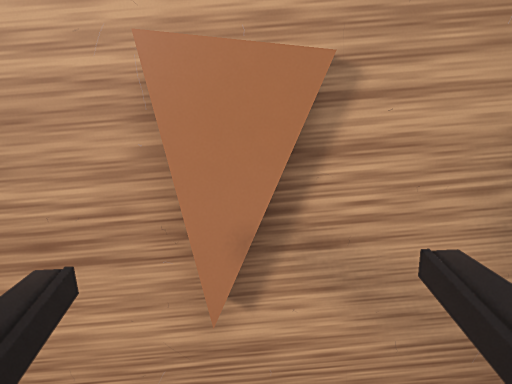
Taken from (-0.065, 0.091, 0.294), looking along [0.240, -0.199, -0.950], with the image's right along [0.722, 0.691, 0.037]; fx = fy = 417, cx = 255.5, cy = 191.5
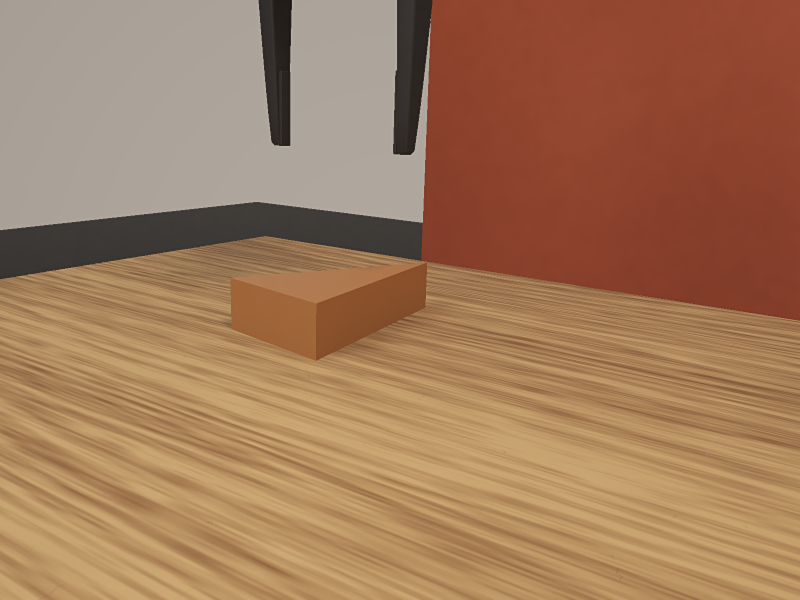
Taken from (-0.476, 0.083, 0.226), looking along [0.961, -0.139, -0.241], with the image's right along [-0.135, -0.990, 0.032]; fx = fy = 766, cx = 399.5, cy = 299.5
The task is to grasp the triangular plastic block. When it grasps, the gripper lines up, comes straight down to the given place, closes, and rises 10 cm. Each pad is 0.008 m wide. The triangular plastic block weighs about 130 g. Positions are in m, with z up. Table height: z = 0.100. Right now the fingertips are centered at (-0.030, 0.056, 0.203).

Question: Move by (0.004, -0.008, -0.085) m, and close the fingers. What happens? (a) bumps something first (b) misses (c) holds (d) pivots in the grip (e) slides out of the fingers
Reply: c

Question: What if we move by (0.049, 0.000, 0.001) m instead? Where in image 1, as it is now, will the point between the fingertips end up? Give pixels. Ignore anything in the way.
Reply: (381, 383)

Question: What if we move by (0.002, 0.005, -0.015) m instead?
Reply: (266, 237)

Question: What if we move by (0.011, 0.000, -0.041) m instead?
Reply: (270, 232)

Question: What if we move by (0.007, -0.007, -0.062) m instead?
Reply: (246, 216)

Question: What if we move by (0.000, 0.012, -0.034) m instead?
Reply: (273, 193)

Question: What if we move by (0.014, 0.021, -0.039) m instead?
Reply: (321, 197)
